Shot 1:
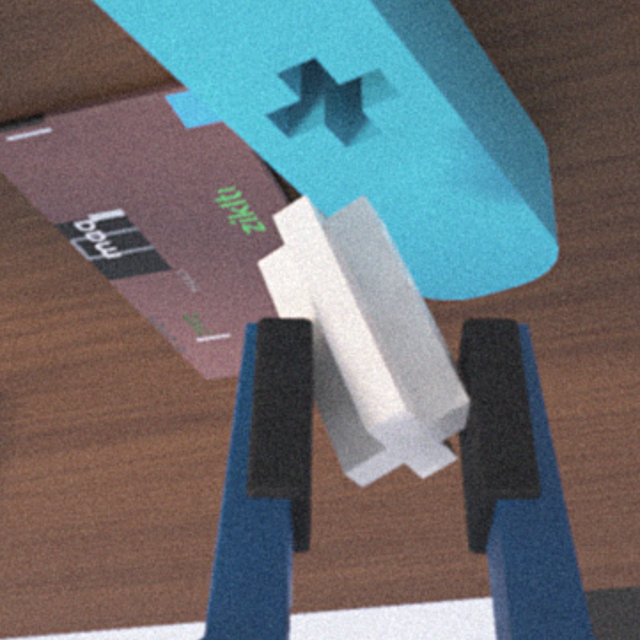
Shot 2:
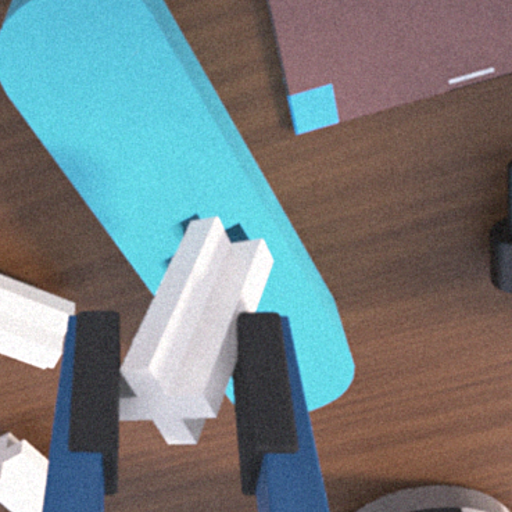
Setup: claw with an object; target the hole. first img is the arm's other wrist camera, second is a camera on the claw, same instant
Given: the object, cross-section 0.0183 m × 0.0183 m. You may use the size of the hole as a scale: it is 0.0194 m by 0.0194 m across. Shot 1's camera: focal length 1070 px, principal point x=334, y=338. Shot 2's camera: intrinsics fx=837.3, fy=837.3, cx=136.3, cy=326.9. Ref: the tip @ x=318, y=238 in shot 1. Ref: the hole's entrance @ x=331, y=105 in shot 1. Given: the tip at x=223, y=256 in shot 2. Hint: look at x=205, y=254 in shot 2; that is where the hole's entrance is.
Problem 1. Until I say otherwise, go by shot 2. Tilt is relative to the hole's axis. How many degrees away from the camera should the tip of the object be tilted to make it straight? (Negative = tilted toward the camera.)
6°
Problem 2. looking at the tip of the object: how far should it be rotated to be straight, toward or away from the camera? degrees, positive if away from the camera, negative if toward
+6°
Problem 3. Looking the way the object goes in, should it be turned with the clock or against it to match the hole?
Against it
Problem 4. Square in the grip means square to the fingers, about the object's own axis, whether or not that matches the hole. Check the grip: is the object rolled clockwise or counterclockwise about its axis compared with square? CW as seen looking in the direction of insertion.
Counterclockwise
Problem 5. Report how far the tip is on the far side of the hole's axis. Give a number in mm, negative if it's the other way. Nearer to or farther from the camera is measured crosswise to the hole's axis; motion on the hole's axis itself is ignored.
-9.7
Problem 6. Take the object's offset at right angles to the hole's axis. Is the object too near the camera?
Yes
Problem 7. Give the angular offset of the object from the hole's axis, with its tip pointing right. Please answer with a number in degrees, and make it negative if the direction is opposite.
21
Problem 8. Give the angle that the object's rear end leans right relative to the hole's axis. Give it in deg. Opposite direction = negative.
-21
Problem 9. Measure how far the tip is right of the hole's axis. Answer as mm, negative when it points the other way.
3.4
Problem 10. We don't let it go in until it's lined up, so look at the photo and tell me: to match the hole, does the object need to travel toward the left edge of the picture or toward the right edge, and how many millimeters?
Toward the left edge, 3.4 mm
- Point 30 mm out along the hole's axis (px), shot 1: x=330, y=282
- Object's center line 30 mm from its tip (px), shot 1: x=392, y=397
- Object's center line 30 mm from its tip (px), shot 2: x=174, y=373
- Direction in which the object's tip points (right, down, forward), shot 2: [0.34, -0.70, 0.63]
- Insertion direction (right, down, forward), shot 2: [0.00, -0.62, 0.79]
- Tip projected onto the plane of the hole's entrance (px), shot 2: x=216, y=212
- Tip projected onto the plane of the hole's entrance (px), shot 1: x=319, y=148
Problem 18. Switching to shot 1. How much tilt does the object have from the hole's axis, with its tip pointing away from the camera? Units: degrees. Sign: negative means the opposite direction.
10
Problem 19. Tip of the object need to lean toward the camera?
Yes
